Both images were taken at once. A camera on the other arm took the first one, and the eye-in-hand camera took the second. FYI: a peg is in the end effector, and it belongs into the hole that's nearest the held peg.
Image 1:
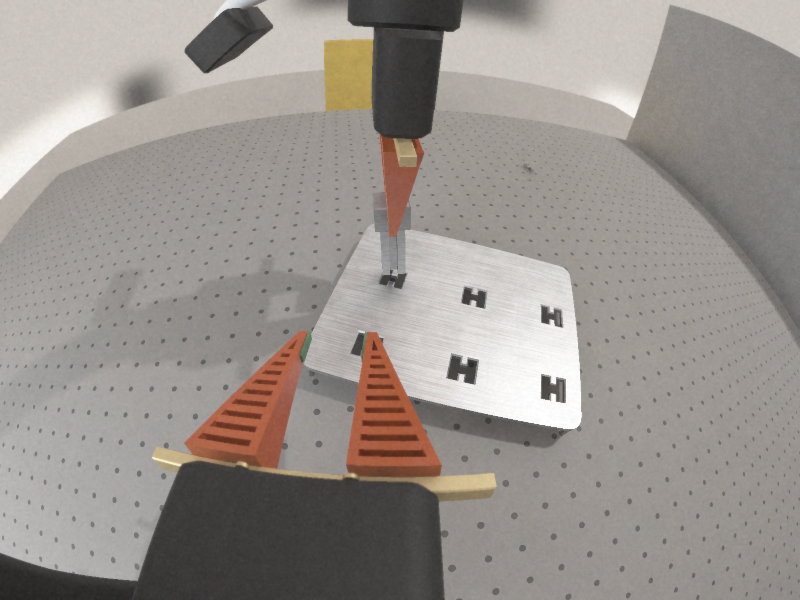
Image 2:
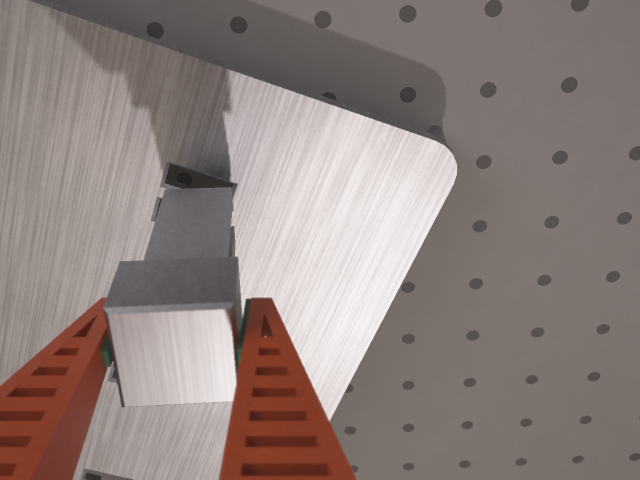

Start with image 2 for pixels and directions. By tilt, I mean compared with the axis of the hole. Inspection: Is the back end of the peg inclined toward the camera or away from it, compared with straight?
The back end is inclined 5° toward the camera.
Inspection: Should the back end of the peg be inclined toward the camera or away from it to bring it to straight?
The back end should be inclined 5° away from the camera.
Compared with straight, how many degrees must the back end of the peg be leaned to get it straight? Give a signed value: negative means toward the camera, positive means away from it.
+5°
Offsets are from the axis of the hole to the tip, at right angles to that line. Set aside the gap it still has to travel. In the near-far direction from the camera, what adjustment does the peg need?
Move it farther from the camera.
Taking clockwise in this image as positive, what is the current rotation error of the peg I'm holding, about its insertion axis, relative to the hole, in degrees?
-20°
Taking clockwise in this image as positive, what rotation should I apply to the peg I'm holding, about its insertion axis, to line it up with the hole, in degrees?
+20°
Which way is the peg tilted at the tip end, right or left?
Left
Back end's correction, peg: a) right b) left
b
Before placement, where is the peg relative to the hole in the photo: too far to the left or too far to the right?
It's too far to the right.
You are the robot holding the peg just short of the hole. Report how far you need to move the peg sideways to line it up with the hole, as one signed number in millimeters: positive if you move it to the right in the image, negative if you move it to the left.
-3.3 mm
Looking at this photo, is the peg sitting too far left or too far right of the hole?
It's sitting too far right.
